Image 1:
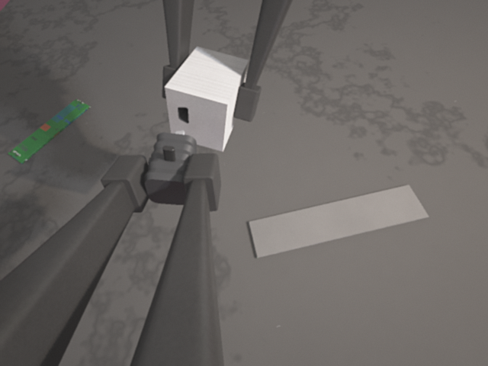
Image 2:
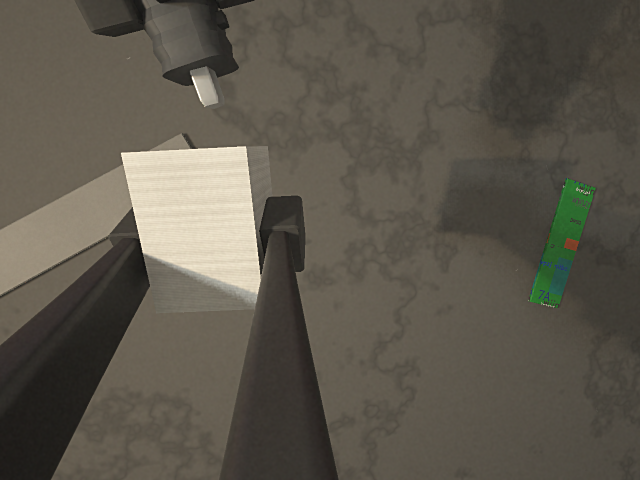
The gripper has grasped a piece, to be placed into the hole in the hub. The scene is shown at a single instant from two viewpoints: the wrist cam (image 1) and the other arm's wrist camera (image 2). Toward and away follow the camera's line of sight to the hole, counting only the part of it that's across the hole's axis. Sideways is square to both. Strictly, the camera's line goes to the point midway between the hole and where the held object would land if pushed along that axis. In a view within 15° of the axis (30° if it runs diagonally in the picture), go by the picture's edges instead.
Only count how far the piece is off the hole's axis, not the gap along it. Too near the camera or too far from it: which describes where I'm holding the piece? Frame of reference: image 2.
Too far from it.

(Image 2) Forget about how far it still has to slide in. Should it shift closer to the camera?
Yes

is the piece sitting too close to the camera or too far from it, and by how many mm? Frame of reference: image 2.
too far from the camera, 3.6 mm

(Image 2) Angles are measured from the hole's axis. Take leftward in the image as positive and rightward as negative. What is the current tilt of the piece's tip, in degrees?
-13°

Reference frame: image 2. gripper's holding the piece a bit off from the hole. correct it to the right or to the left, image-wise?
to the right
